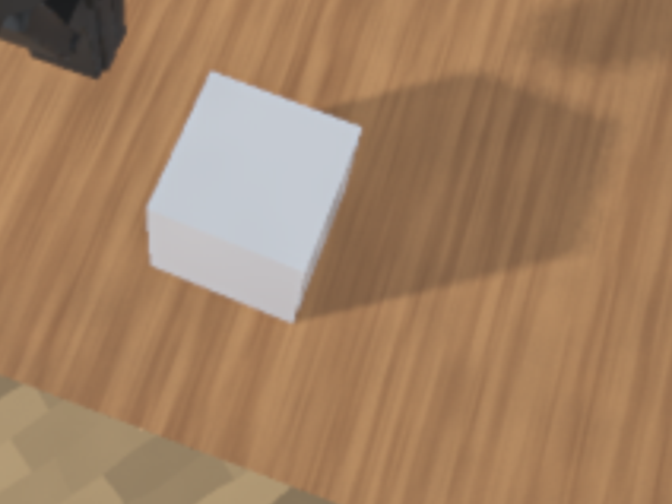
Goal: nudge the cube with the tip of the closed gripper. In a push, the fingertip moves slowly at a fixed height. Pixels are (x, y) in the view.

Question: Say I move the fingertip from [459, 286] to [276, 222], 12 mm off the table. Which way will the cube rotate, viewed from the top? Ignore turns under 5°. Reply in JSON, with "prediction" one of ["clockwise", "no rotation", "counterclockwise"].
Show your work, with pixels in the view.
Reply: In the view, it goes mostly left.
The center of mass is at [252, 198]. Projected to the push's height, it's at [250, 213].
The push's line passes through the center of mass.
Pushing left, through the center of mass, slides it with almost no turn.
Answer: {"prediction": "no rotation"}
